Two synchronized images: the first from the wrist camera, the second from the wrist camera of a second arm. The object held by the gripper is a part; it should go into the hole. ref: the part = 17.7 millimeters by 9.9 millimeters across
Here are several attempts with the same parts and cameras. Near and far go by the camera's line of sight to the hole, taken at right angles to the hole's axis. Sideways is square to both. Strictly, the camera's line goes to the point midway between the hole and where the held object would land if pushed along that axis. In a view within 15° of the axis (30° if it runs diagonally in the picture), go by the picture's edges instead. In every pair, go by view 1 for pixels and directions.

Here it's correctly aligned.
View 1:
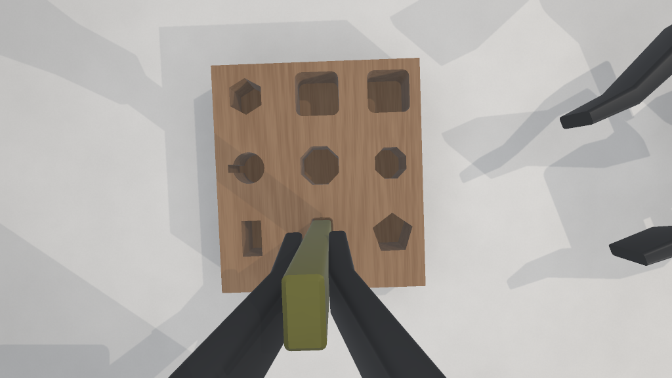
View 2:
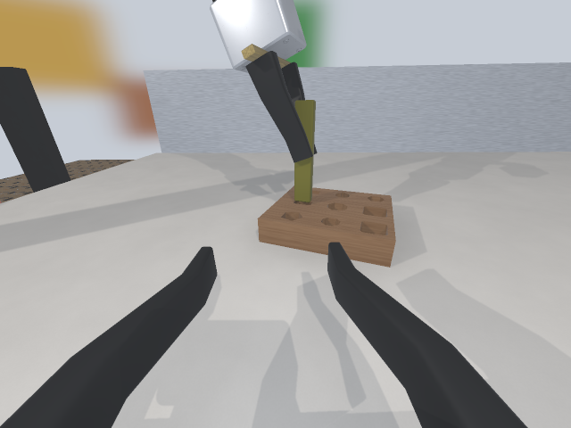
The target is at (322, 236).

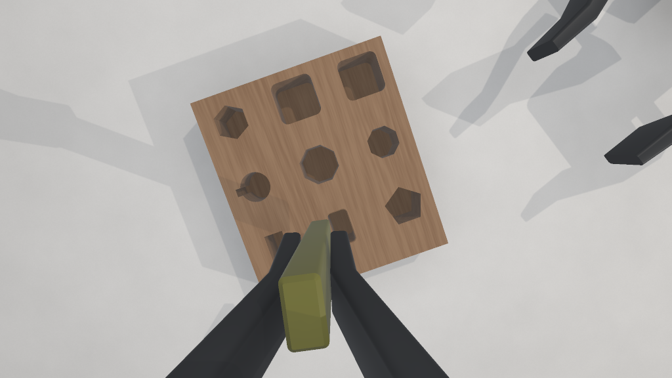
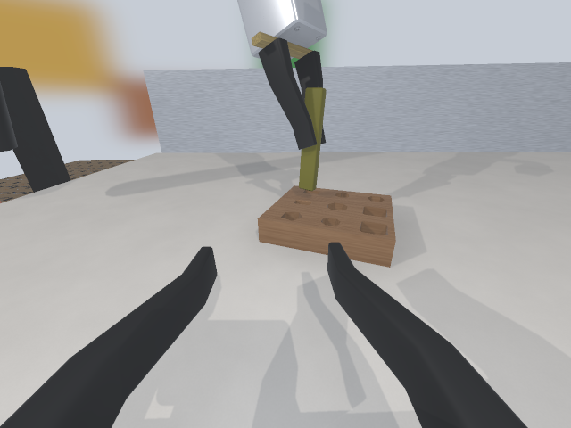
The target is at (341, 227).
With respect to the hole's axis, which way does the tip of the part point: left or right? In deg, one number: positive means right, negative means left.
1

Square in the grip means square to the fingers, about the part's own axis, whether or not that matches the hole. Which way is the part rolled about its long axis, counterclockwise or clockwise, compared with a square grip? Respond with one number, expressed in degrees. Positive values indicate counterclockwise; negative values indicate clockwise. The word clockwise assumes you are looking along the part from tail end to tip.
6

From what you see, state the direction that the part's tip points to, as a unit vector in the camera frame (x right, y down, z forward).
[0.00, -0.04, 1.00]

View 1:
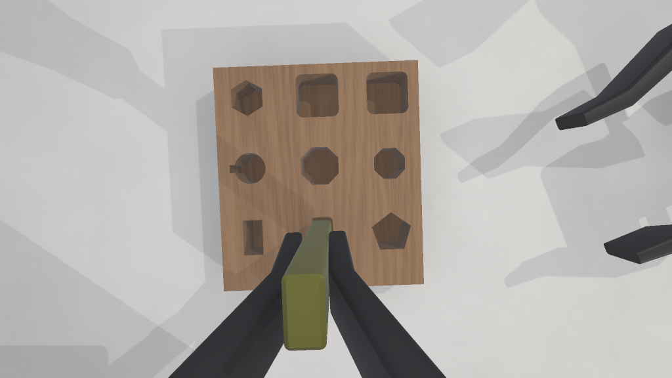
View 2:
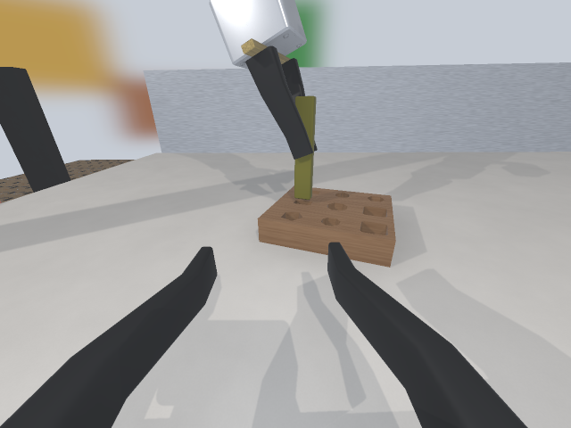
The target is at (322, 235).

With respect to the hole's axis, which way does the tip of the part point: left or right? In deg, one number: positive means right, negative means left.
0

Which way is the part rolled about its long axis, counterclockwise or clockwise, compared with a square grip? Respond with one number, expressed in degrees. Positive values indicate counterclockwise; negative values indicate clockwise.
0

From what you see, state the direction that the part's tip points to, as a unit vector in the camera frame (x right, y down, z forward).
[0.00, -0.04, 1.00]

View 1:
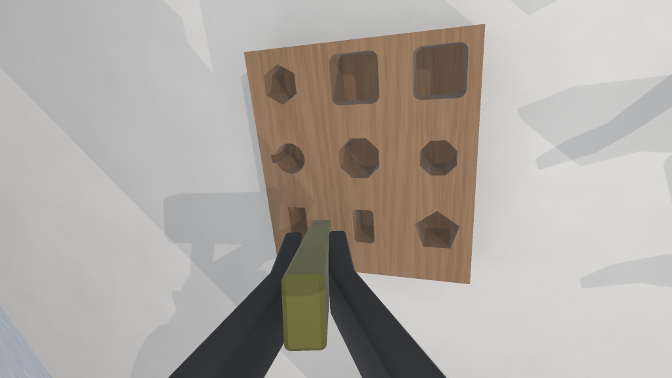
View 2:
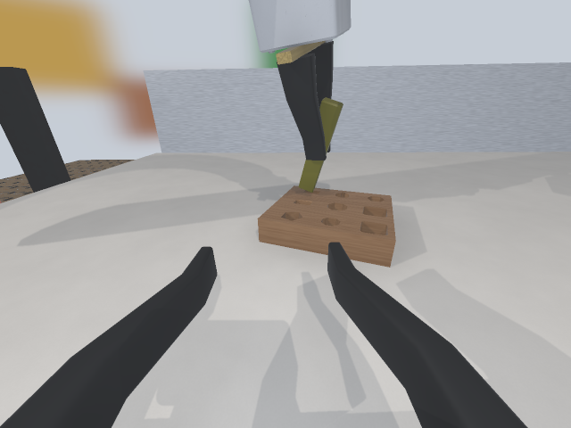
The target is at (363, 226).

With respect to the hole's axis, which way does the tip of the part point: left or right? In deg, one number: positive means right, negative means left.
-6

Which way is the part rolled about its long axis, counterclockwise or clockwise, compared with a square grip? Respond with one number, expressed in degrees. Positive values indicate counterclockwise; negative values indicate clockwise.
0

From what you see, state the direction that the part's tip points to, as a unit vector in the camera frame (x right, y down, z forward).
[0.00, -0.04, 1.00]
